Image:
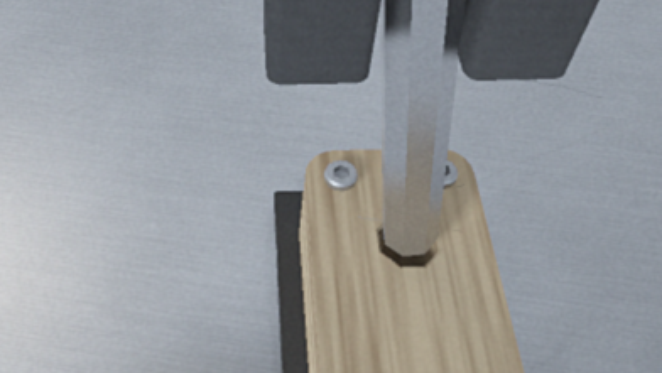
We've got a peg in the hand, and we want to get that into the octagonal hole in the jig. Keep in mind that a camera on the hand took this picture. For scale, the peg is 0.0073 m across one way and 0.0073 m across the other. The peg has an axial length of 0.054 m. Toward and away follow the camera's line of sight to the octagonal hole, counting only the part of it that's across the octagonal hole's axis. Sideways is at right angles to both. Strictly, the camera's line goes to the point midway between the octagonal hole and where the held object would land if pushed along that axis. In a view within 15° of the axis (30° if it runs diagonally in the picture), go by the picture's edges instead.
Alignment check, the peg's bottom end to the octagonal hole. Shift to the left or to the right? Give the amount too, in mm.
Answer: 0.2 mm right
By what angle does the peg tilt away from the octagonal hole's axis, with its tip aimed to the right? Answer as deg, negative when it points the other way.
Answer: 8.1
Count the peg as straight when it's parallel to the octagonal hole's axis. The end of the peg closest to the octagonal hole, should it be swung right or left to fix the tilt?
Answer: It should be swung left.
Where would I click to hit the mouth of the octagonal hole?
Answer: (408, 239)
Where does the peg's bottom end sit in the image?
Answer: (409, 232)
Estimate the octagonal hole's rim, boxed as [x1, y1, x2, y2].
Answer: [379, 215, 439, 265]
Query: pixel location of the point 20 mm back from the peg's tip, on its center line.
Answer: (414, 147)
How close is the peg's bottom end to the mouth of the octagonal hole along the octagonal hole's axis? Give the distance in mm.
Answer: 2.0 mm
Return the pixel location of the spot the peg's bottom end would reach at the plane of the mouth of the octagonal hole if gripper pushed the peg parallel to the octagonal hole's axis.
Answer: (407, 239)
